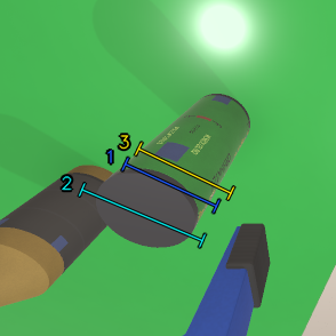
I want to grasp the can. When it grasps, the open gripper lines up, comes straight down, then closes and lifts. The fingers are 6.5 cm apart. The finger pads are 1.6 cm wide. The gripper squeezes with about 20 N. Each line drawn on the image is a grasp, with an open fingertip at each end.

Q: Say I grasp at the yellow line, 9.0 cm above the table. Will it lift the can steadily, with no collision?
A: Yes.
